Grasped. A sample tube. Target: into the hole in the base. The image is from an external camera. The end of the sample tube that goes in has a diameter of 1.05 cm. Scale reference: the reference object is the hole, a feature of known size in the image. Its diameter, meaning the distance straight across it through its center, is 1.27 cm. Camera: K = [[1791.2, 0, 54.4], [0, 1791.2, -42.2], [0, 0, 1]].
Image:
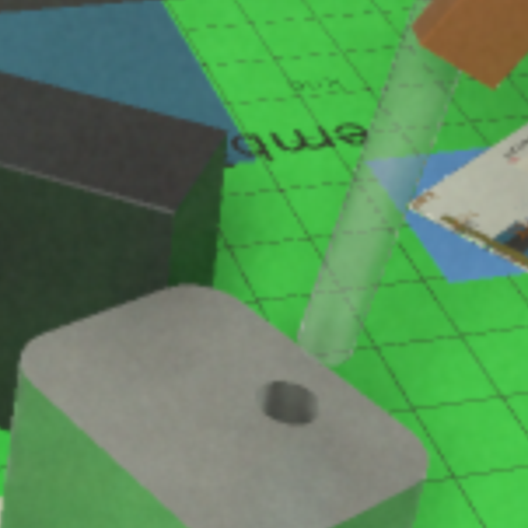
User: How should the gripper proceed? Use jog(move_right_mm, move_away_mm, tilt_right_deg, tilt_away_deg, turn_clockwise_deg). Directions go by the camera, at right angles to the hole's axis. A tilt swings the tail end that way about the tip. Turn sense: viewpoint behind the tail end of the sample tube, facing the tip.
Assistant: jog(-4.3, -2.9, -5, 18, 0)
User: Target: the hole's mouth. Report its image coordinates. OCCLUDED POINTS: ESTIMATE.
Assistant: (288, 402)
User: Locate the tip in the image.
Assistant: (324, 344)
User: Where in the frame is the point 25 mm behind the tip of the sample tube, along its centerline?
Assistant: (354, 261)
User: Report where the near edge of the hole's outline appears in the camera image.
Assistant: (283, 423)
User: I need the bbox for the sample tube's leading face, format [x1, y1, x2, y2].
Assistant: [299, 323, 349, 365]
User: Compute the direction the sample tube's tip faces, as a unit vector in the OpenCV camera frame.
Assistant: [-0.12, 0.73, 0.67]
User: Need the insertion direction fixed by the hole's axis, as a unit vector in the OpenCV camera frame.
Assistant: [-0.11, 0.91, 0.40]
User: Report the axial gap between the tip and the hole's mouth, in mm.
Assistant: 12.6
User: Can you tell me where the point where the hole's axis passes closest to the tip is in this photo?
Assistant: (299, 347)
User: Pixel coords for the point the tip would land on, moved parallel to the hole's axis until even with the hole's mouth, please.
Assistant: (312, 399)
